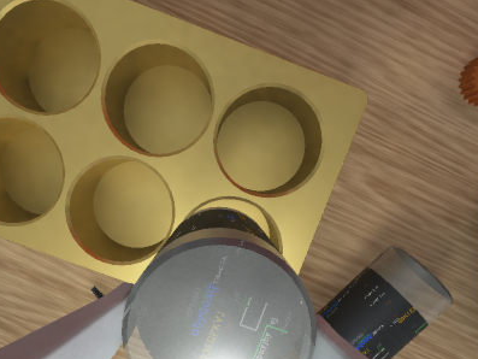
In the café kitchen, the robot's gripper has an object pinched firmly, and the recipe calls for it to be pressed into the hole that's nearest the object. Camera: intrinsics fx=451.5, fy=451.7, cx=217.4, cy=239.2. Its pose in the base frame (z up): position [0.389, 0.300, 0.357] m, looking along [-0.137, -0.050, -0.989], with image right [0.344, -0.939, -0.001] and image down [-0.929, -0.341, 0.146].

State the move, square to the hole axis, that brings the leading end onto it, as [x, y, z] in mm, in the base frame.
[1.9, -5.9, 0.0]

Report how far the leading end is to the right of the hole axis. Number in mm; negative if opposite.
-6

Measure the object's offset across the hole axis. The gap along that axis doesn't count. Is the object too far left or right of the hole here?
left

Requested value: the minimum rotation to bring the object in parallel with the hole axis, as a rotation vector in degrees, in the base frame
[0, 0, 0]

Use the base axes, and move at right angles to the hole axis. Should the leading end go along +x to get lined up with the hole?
yes

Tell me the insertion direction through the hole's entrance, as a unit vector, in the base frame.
[0.00, 0.00, -1.00]
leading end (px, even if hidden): [218, 258]
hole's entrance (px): [228, 250]
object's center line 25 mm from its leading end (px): [218, 267]
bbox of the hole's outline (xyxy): [177, 199, 279, 300]
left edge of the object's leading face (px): [170, 258]
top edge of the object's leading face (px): [218, 210]
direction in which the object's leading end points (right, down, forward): [0.00, -0.15, 0.99]
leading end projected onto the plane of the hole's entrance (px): [218, 250]
